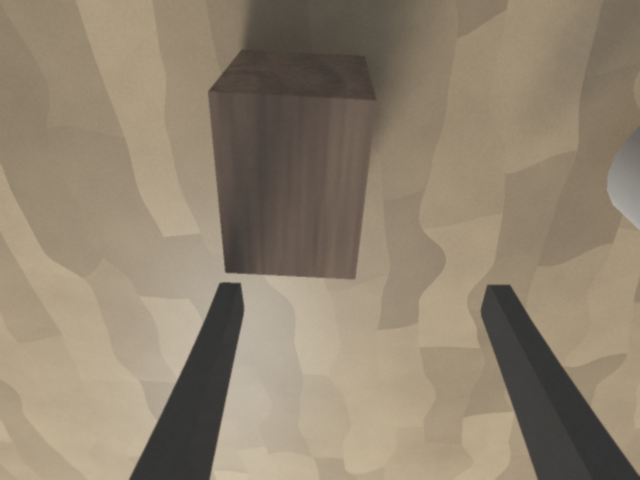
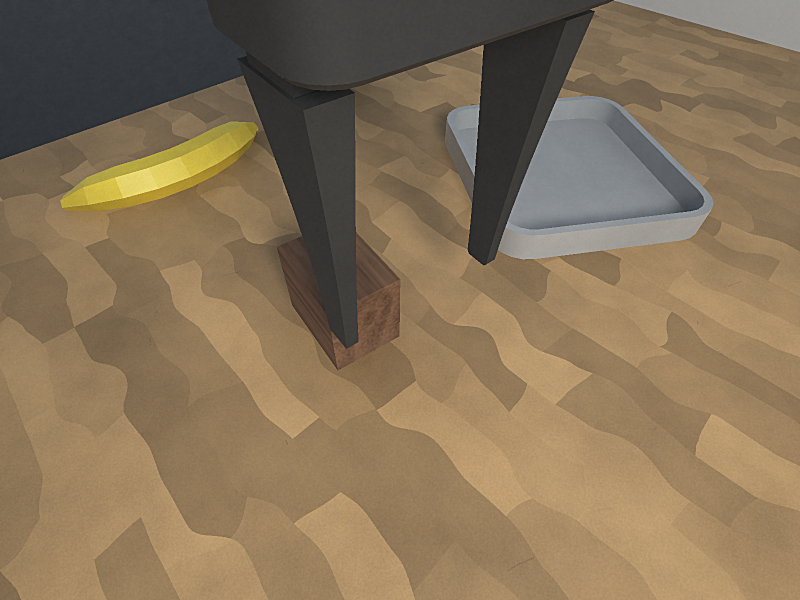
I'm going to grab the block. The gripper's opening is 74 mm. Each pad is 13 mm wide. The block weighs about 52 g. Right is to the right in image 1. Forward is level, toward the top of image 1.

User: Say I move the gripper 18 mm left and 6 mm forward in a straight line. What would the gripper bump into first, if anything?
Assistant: Nothing
